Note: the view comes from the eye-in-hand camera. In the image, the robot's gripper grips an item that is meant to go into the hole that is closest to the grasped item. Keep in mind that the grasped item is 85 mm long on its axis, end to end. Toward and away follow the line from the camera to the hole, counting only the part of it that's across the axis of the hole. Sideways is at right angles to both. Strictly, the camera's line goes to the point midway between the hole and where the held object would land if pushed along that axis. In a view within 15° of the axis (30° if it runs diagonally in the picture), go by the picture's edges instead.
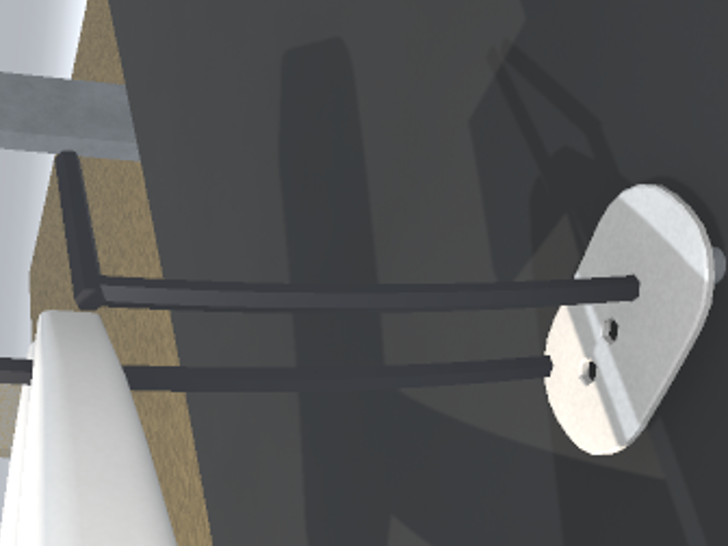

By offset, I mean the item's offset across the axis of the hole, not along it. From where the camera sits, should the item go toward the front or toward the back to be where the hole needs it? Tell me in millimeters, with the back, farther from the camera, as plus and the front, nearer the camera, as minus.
+1.9 mm
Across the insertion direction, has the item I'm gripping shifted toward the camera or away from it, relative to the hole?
It has shifted toward the camera.
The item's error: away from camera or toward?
Toward the camera.
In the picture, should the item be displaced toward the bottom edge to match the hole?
Yes
